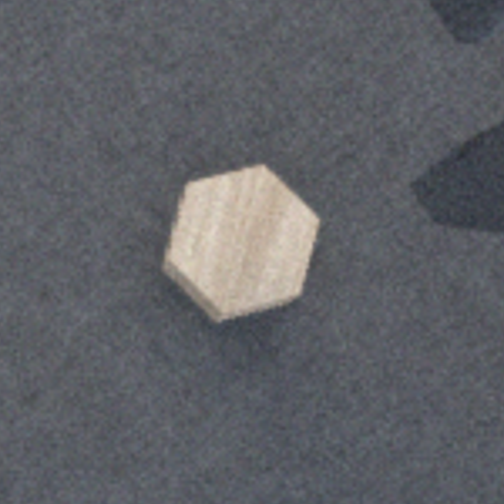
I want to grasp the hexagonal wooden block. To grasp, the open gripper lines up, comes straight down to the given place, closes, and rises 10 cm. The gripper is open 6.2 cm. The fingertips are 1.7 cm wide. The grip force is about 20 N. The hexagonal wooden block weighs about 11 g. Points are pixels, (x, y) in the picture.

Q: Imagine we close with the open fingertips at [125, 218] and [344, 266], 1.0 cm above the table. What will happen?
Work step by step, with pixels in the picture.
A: Way in: clear.
The fingers overlap it by 0.5 cm from their tips.
Width at the pads: 3.7 cm
Once gripped, the pads press on it head-on.
Weight: about 11 g
Center of mass: [238, 244], 0.0 cm horizontally from the middle of where it's gripped
The pads can hold that.
Answer: It's held firmly, and lifts cleanly.
